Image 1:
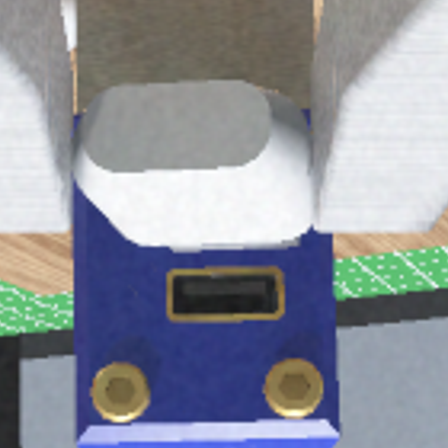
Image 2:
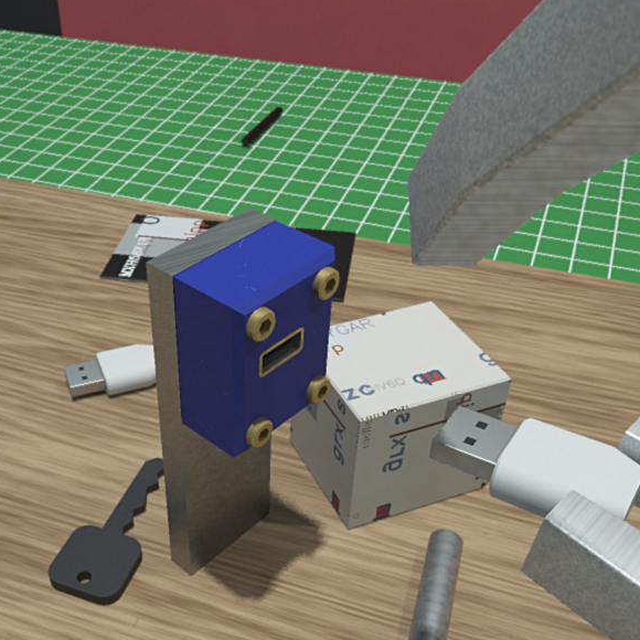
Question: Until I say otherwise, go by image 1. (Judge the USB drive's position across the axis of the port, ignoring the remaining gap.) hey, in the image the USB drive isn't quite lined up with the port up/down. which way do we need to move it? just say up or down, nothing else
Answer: up

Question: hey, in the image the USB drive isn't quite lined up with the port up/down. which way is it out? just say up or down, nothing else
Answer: down

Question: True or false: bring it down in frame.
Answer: False

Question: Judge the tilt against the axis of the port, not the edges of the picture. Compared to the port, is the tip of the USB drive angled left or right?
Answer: Right.

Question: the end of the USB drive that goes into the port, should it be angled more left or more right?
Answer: left

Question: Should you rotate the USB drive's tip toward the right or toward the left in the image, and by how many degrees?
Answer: Toward the left, 9°

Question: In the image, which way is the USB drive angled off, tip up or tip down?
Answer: Tip up
